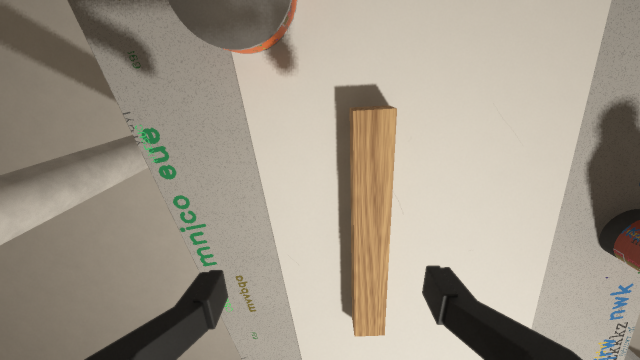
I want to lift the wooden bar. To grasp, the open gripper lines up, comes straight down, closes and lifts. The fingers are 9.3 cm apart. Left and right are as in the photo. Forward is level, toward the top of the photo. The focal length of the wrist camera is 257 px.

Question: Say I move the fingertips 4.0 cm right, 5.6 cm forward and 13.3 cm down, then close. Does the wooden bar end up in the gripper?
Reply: Yes.

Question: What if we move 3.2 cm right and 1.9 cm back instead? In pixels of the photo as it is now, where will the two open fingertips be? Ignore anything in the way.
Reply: (296, 313) and (483, 309)

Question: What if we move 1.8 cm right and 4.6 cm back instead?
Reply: (270, 350) and (443, 347)

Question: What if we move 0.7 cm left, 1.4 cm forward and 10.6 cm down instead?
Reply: (258, 176) and (370, 173)

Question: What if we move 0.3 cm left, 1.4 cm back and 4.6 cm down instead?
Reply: (247, 249) and (388, 246)

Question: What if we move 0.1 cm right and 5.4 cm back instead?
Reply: (240, 359) and (410, 356)

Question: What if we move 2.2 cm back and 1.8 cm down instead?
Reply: (242, 290) and (405, 287)

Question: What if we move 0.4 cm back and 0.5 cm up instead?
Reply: (223, 298) and (426, 294)
